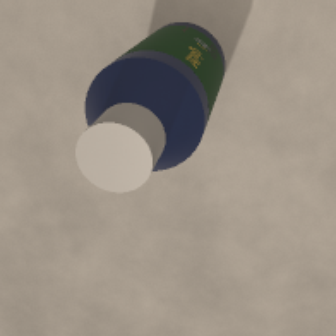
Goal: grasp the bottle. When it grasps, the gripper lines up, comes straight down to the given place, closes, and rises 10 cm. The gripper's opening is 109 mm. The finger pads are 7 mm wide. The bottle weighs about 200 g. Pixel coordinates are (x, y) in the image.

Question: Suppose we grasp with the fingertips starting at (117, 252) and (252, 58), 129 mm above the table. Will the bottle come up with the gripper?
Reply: No.
